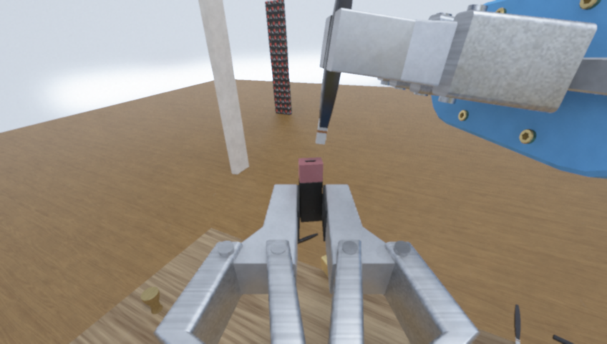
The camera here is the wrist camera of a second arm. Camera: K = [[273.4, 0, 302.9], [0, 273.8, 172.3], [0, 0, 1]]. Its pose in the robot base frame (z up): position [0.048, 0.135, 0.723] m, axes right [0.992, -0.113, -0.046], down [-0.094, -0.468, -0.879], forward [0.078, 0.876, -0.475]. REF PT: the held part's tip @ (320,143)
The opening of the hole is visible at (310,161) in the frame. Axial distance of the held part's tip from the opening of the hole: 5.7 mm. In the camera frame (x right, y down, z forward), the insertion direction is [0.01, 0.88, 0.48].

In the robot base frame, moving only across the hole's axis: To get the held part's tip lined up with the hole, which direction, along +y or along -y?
-y
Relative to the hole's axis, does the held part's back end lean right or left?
right
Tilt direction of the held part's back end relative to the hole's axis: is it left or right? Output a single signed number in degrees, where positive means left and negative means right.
-8.2
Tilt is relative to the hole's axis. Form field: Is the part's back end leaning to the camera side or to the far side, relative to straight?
The back end leans 6.0° to the far side.
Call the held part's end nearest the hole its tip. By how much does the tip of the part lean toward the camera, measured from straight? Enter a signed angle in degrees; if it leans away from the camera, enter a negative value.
6.0°
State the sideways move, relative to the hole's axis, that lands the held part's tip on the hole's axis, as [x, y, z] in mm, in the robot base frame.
[-4.2, -2.8, 0.1]
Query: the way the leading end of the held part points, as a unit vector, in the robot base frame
[-0.19, -0.08, -0.98]
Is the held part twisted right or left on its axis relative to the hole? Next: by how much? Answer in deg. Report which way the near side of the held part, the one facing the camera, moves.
Hard to tell from this view: probably between 34.0 degrees left and 12.0 degrees right. I'd look again from closer, or from another side.
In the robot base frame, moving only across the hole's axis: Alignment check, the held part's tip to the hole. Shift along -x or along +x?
-x
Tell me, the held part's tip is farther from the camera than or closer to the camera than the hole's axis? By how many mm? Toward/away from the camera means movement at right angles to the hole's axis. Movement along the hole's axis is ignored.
farther, 3.4 mm
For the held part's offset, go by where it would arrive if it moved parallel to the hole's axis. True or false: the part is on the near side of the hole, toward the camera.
False
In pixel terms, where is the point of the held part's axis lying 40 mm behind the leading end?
(339,24)
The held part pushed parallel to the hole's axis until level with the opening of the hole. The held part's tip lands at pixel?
(320,157)
